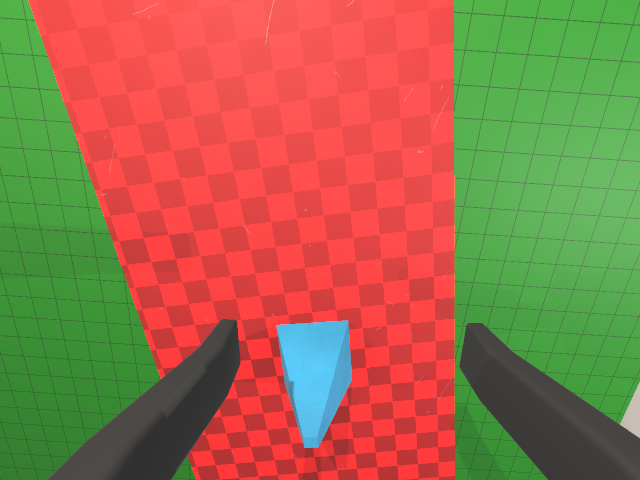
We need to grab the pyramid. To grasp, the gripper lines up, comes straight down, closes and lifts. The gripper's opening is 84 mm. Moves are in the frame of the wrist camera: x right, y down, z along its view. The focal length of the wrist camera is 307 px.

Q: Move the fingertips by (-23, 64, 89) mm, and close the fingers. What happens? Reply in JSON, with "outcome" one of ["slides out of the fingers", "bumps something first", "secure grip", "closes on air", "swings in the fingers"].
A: {"outcome": "secure grip"}

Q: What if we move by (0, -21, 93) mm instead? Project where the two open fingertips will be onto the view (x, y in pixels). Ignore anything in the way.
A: (274, 266) and (398, 268)

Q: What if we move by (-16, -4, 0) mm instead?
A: (196, 331) and (420, 335)

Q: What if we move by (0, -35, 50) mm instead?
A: (263, 247) and (419, 249)

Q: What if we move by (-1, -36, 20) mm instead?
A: (248, 245) and (439, 247)
